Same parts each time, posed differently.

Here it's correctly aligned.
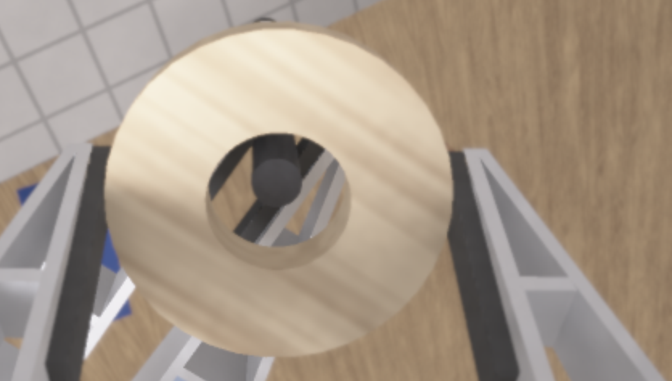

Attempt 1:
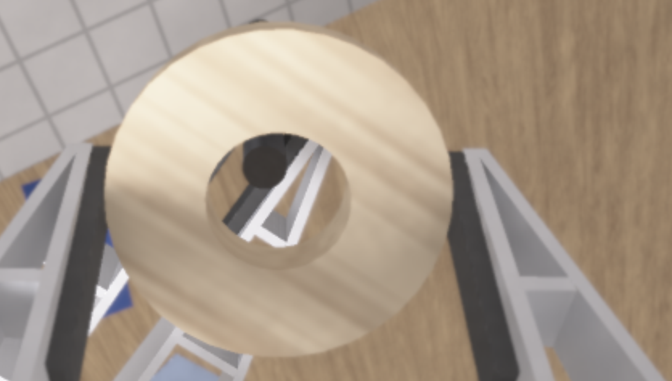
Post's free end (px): (264, 167)
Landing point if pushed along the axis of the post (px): (274, 151)
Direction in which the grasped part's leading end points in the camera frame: [0.01, -0.28, 0.96]

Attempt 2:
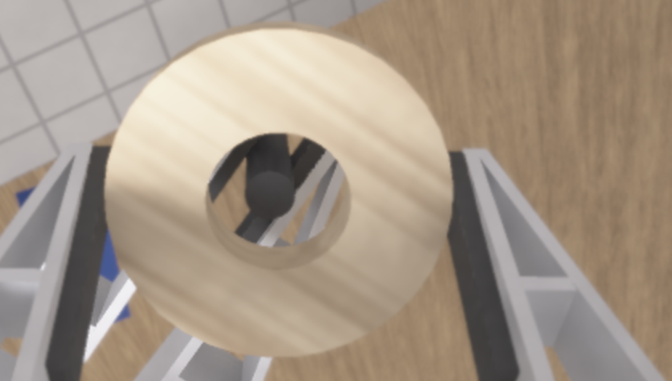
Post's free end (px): (270, 195)
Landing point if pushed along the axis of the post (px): (276, 182)
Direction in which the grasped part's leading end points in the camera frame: [0.01, -0.28, 0.96]

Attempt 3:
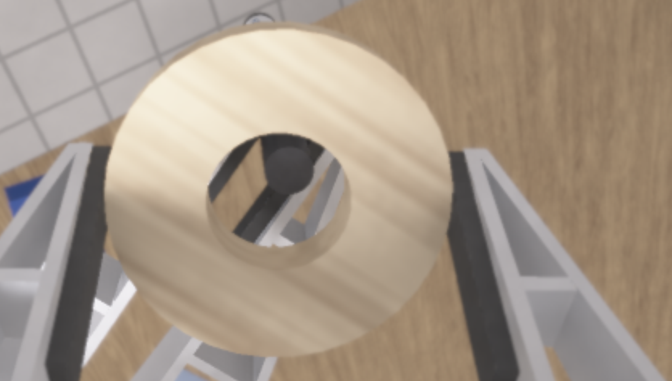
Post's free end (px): (289, 171)
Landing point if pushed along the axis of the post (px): (274, 176)
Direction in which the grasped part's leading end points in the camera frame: [-0.01, -0.28, 0.96]

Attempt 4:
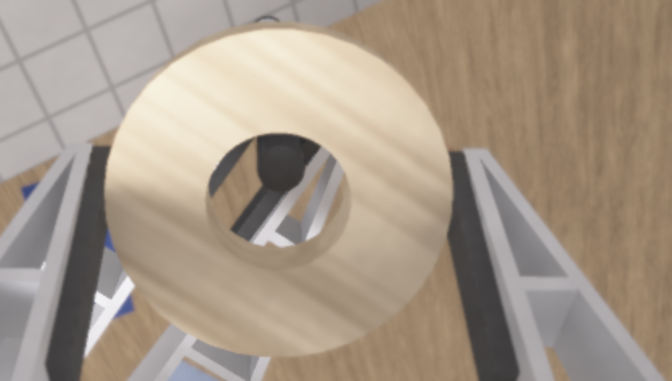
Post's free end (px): (280, 169)
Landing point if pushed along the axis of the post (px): (275, 168)
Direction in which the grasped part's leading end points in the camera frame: [0.01, -0.28, 0.96]

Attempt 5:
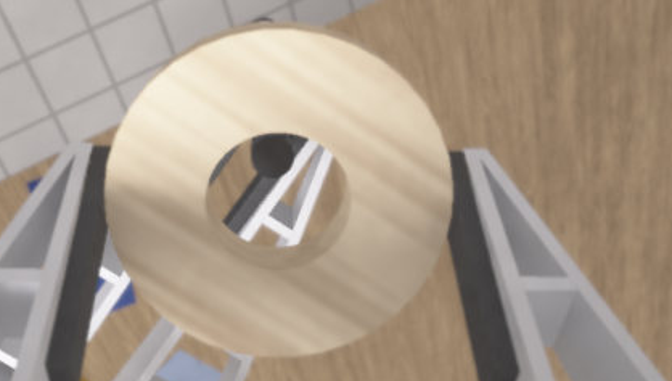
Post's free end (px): (272, 157)
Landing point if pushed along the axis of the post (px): (273, 140)
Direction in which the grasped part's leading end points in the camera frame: [0.02, -0.28, 0.96]

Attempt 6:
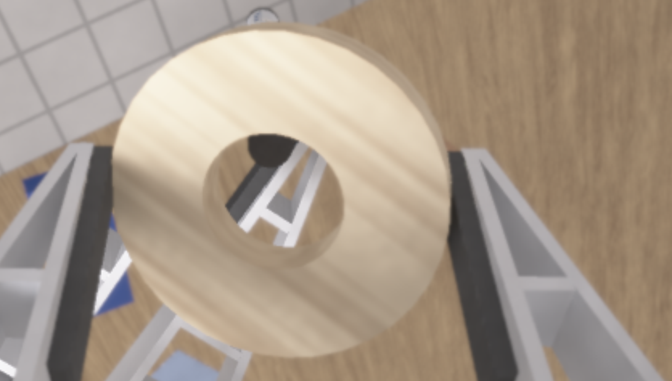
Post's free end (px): (270, 146)
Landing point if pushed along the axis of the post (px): (280, 153)
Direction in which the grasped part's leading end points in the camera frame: [0.25, -0.28, 0.93]

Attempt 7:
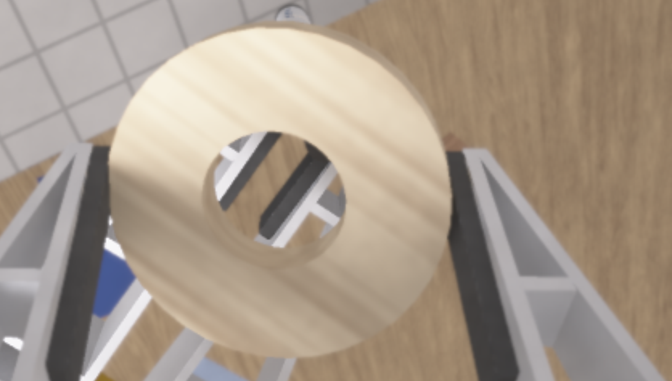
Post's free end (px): (327, 140)
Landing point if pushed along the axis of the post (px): (278, 153)
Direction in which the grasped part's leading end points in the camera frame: [0.18, -0.26, 0.95]
